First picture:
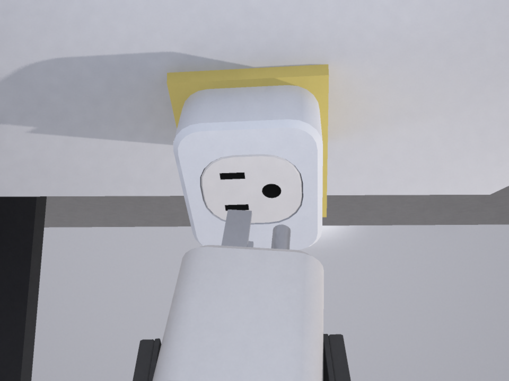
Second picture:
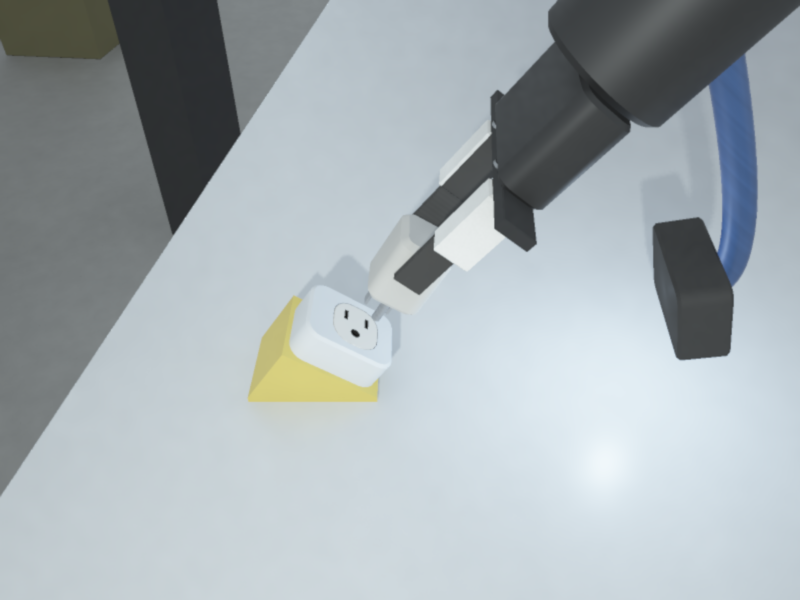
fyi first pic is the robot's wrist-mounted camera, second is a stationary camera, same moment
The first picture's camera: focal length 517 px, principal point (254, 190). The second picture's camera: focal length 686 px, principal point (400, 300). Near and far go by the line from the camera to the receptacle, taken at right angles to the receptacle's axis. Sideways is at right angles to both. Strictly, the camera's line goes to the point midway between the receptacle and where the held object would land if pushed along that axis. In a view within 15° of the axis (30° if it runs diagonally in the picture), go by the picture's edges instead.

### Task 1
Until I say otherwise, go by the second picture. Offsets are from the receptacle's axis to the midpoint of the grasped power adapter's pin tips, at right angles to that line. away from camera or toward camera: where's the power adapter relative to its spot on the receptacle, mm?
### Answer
toward camera, 2.2 mm
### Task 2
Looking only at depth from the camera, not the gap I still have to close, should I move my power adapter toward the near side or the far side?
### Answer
Toward the far side.
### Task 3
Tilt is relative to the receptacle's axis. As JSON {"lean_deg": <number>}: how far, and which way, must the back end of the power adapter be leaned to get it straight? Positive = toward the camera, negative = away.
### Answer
{"lean_deg": 2}
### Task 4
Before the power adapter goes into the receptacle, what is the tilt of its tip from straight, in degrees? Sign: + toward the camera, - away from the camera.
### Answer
+2°
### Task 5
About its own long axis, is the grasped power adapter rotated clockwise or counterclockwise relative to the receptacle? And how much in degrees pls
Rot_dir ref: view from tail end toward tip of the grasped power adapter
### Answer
Clockwise, 3°
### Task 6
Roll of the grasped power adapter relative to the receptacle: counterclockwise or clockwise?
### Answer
Clockwise
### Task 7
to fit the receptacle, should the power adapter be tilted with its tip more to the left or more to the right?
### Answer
left
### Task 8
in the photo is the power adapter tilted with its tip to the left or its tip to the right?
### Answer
right
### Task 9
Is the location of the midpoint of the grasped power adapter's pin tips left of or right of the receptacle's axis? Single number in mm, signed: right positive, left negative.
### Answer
+3.0
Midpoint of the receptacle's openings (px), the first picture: (251, 191)
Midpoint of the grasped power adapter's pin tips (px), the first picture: (260, 227)
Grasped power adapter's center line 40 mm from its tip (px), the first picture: (243, 368)
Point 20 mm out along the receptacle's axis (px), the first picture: (248, 241)
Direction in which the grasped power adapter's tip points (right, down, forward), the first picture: [0.10, -0.71, 0.70]
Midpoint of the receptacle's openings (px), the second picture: (355, 325)
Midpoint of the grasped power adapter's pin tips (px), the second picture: (375, 311)
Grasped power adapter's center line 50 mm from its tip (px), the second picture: (426, 241)
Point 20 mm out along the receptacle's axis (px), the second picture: (376, 302)
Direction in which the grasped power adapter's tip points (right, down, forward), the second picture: [-0.51, 0.69, 0.51]
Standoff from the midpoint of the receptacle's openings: 16.7 mm
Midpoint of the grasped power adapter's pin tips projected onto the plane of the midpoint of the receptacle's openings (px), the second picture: (358, 331)
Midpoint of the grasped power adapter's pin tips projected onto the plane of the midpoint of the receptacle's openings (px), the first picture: (262, 186)
